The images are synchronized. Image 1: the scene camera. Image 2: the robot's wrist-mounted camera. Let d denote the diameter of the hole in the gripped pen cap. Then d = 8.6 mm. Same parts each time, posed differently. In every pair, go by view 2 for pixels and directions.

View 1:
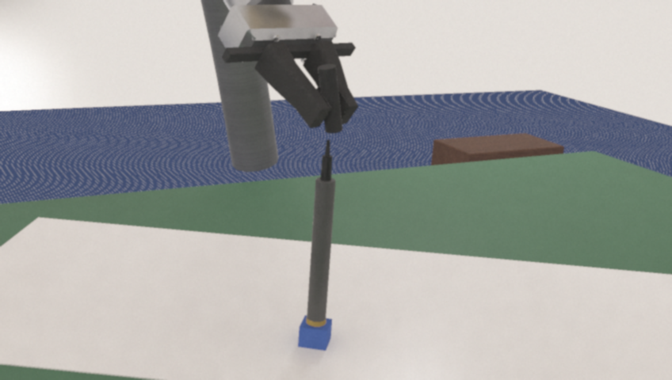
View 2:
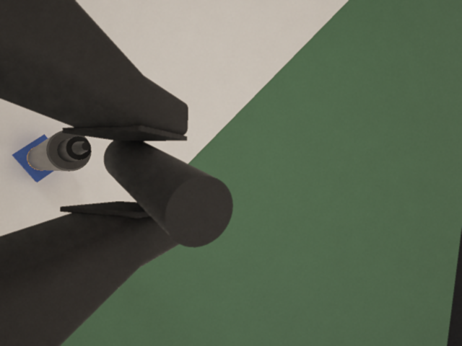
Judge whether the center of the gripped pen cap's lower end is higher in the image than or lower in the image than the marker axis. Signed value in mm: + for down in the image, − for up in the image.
3.2

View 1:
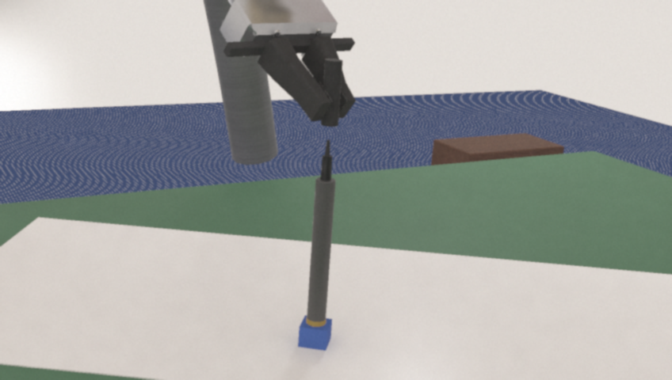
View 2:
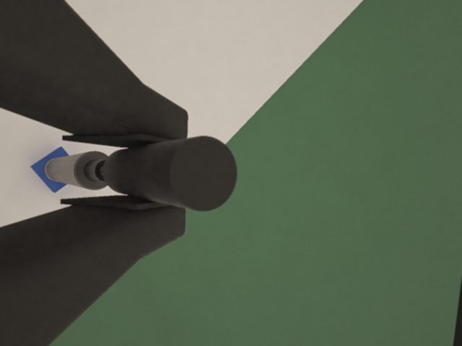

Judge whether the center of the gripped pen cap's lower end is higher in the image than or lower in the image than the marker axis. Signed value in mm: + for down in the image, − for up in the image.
0.0

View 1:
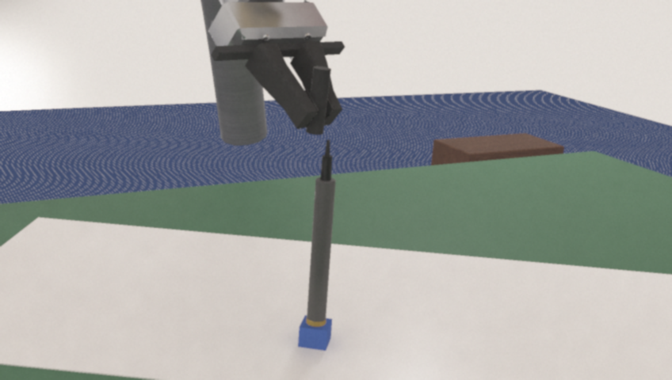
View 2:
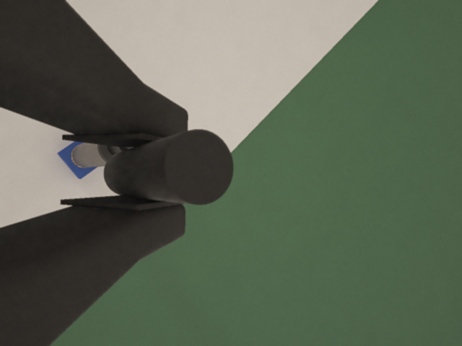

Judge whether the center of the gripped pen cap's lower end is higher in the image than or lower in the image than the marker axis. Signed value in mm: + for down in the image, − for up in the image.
8.7

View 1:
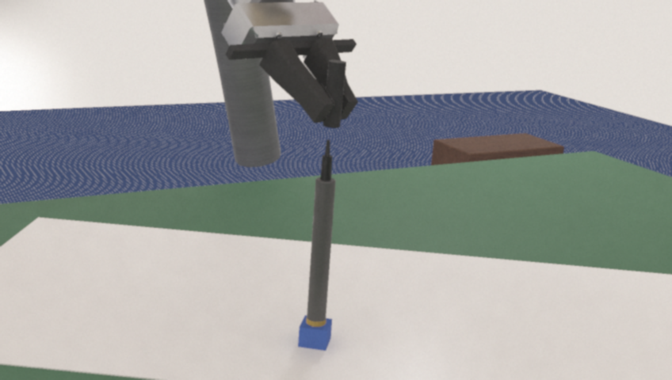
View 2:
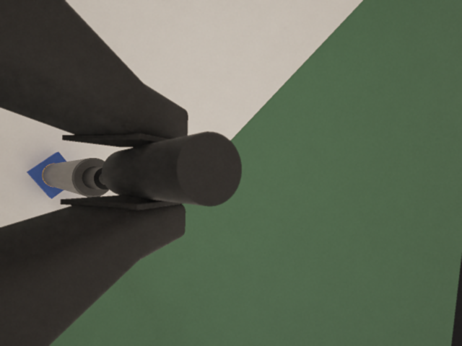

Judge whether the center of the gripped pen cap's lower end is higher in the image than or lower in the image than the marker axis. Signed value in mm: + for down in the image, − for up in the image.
-1.7

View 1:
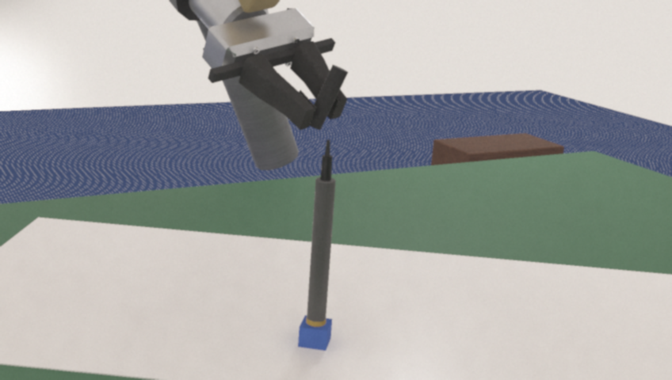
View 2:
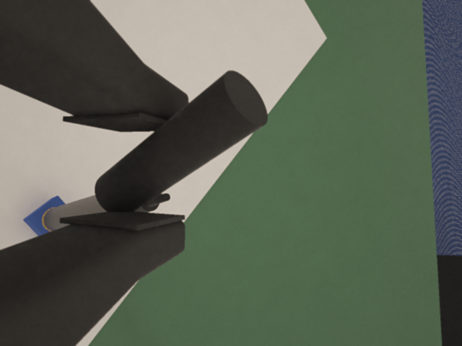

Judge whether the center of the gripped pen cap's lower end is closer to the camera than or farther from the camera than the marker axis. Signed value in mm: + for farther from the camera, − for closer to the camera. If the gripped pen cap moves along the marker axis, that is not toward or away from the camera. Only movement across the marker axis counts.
-16.0
